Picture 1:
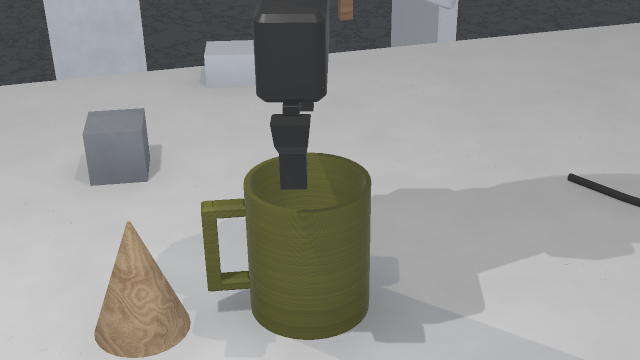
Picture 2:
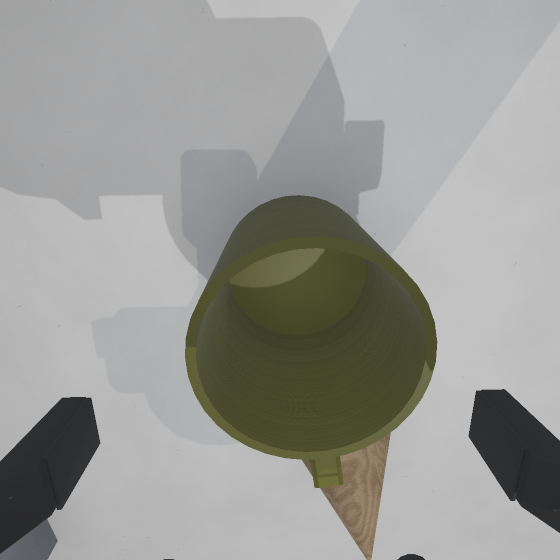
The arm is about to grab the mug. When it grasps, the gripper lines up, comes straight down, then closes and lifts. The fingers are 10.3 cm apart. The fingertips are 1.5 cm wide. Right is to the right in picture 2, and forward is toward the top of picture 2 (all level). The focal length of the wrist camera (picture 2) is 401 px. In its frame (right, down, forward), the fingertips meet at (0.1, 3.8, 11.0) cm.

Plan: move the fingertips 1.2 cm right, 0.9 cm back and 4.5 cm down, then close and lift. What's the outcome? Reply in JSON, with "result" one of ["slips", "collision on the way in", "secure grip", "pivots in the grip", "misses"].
{"result": "secure grip"}

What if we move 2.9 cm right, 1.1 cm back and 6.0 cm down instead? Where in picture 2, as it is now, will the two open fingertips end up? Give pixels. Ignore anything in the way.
(227, 349) and (468, 344)
